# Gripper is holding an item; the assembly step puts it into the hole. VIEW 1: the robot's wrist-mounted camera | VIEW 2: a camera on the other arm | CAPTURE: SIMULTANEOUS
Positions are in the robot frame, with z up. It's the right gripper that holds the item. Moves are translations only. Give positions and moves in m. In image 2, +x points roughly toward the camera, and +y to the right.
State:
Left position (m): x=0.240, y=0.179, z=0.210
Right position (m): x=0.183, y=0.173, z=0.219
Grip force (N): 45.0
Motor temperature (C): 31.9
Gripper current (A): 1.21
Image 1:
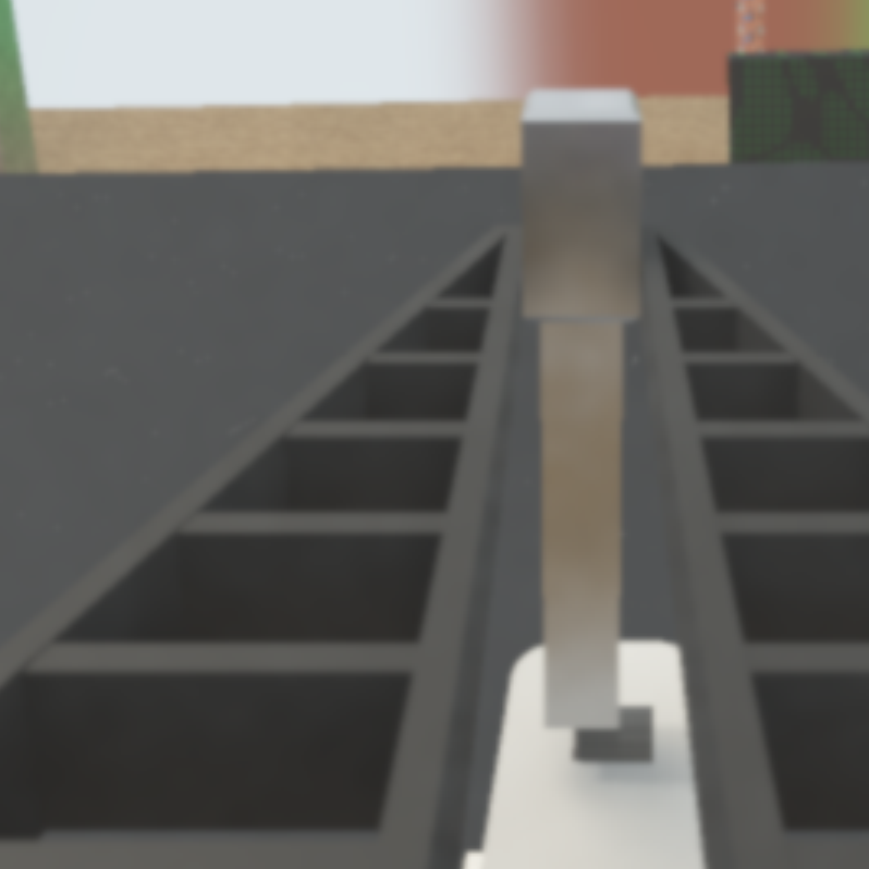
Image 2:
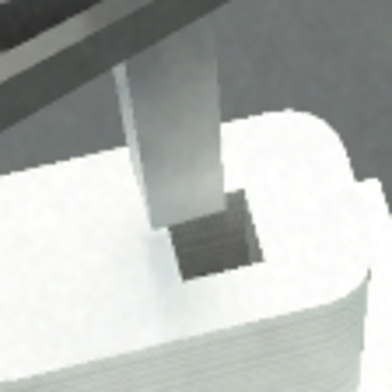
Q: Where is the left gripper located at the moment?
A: x=0.240, y=0.179, z=0.210

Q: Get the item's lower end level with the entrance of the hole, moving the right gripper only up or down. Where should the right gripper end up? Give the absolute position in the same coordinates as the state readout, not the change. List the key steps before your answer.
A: Now at x=0.183, y=0.173, z=0.219
Move by x=0.000, y=0.000, z=-0.007
x: 0.183 + 0.000 = 0.183
y: 0.173 + 0.000 = 0.173
z: 0.219 - 0.007 = 0.212
=> x=0.183, y=0.173, z=0.212
